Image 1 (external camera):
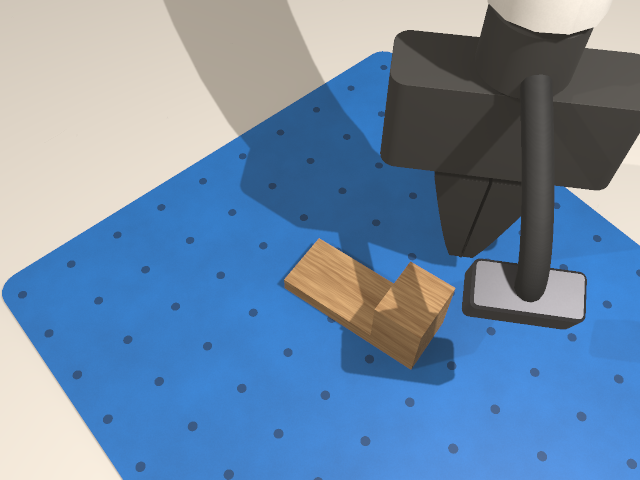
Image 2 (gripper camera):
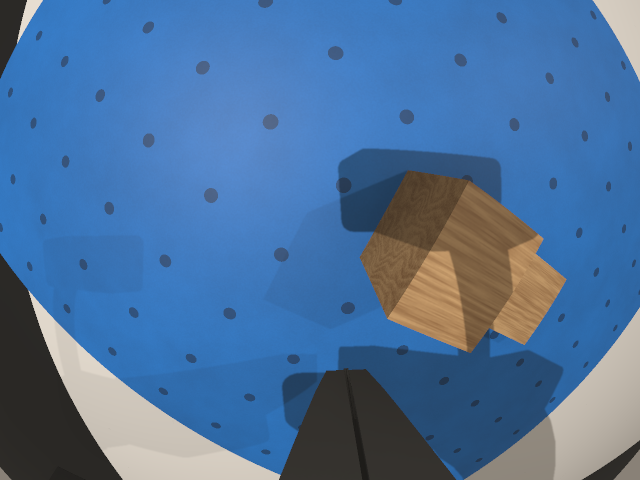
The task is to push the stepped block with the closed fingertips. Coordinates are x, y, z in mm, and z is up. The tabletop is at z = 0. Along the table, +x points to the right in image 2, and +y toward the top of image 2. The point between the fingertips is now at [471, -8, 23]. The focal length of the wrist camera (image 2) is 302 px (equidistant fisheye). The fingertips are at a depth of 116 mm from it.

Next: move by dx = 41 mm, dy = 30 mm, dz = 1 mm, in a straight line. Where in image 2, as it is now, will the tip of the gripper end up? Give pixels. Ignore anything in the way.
[451, 318]

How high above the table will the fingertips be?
23 mm

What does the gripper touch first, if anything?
The stepped block
